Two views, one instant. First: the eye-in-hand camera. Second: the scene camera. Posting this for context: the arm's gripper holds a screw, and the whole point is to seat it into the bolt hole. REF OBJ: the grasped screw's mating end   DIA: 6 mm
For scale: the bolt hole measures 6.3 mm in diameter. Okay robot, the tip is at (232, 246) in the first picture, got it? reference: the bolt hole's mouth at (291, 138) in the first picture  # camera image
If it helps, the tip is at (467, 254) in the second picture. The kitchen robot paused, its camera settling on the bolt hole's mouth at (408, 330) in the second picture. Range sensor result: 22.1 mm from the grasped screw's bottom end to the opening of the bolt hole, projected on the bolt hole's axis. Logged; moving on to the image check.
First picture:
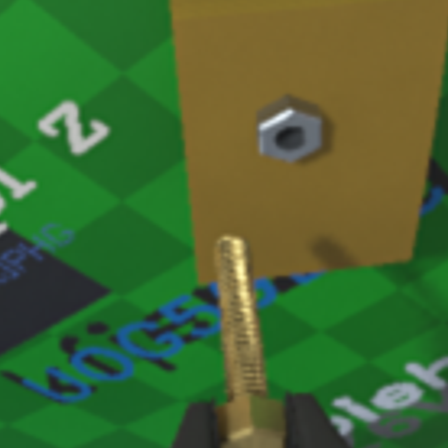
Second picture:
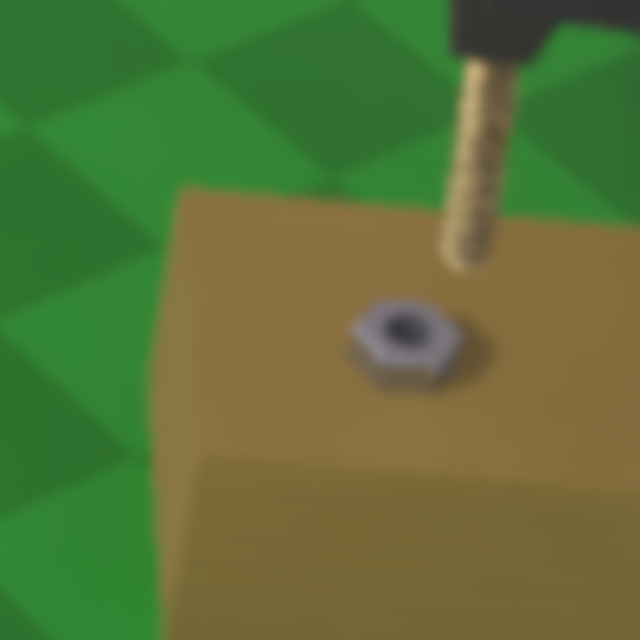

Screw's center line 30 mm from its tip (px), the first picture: (247, 398)
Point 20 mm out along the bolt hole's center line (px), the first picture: (308, 219)
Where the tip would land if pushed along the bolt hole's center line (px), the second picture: (437, 404)
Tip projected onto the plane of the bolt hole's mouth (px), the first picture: (221, 154)
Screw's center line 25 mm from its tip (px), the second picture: (491, 79)
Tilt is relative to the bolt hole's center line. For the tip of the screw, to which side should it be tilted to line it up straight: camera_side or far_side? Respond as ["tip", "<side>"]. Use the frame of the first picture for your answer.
["tip", "camera_side"]
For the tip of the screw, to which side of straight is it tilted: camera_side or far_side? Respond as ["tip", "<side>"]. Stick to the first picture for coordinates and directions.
["tip", "far_side"]
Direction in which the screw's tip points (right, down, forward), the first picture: [0.00, -0.54, 0.84]
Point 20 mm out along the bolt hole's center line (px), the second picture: (434, 196)
